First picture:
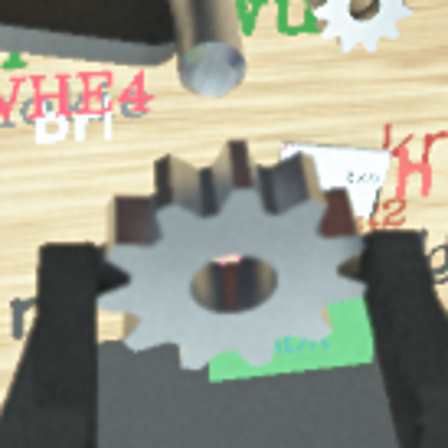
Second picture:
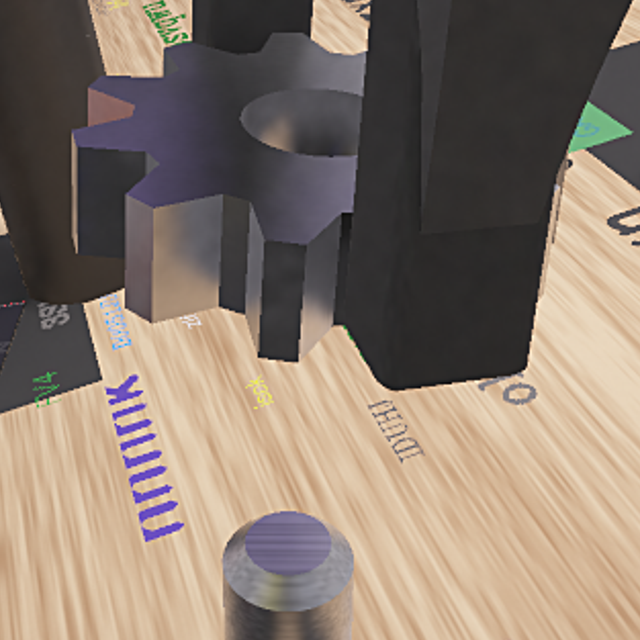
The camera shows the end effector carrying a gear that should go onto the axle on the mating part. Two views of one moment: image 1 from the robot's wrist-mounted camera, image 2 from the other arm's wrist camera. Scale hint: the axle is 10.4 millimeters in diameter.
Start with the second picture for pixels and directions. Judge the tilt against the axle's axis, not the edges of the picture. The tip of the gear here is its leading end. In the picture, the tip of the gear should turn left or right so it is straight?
right
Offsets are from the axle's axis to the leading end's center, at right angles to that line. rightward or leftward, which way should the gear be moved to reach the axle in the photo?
leftward
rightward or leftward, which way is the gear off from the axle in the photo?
rightward
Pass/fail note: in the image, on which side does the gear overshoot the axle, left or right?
Right
